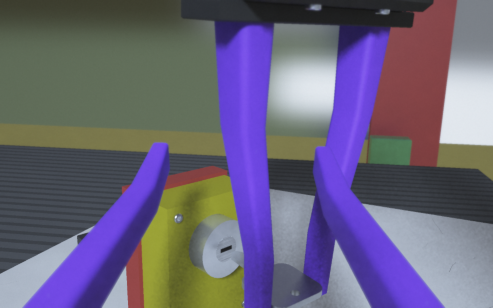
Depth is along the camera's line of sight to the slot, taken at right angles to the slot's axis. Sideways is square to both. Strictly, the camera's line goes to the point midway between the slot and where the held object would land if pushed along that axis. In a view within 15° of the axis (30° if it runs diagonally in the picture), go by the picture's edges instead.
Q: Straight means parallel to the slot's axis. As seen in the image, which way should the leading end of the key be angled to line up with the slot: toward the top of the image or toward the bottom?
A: bottom
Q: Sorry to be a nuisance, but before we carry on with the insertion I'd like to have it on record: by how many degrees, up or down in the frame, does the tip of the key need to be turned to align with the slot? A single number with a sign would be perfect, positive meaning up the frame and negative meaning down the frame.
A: -6°
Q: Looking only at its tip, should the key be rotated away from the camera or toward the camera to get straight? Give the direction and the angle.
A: Toward the camera, 2°
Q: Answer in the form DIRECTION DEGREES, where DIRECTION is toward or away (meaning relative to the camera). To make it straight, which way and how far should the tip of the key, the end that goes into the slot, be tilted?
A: toward 2
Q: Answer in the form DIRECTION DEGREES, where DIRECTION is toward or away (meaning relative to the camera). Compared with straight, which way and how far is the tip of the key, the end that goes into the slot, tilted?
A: away 2
